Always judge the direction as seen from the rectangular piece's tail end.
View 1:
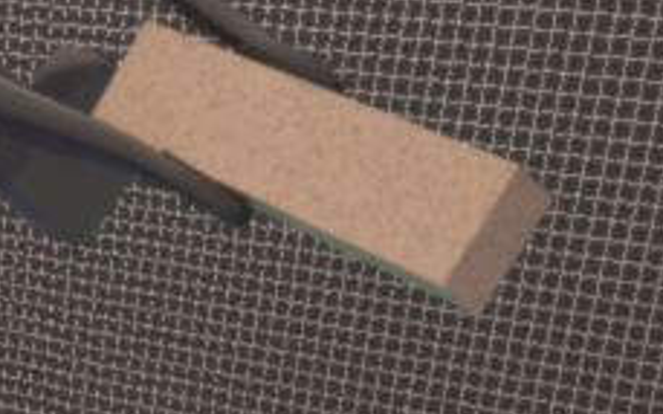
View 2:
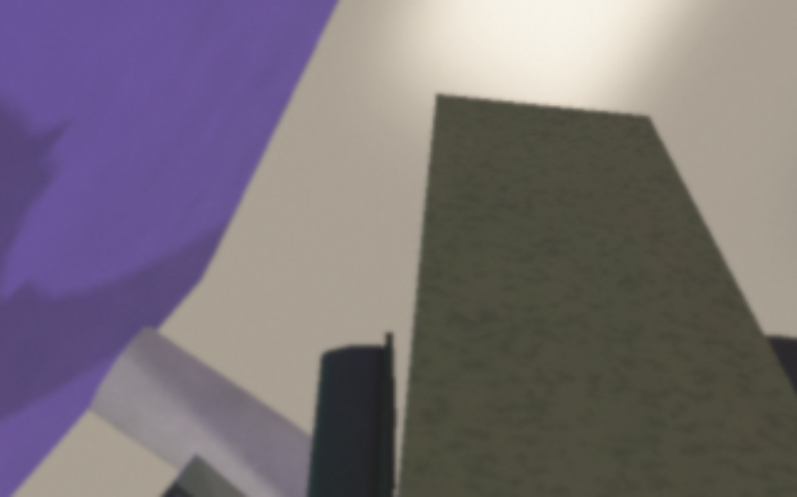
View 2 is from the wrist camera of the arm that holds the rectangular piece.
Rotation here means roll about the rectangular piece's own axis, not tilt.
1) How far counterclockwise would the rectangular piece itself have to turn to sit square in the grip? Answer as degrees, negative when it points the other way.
7

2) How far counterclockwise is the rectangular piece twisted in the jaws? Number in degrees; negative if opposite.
-7
